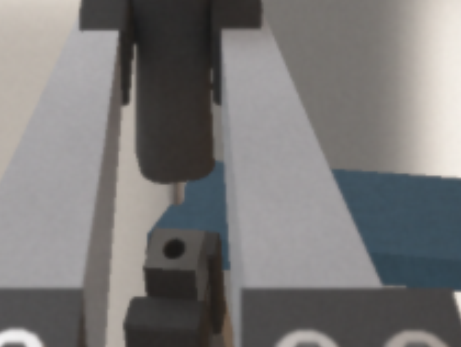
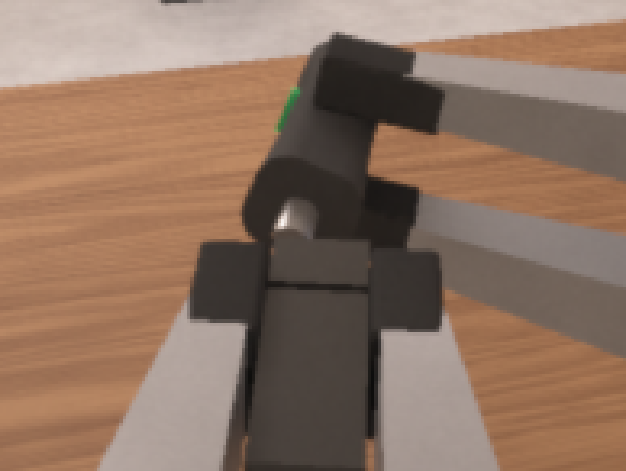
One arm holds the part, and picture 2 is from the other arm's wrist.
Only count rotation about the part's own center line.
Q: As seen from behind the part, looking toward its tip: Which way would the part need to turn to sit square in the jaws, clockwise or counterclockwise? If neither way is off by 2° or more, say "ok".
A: Clockwise
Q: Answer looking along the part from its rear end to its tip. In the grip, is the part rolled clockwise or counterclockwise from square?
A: Counterclockwise
